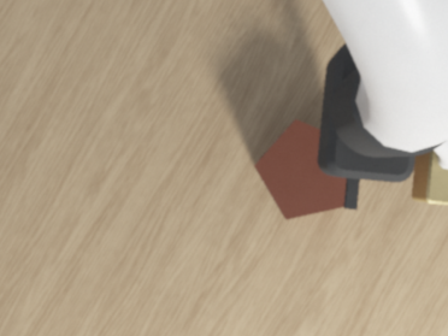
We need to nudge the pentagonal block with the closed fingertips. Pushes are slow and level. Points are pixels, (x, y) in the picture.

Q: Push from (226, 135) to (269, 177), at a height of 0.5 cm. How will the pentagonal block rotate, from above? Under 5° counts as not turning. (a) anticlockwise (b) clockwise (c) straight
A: a
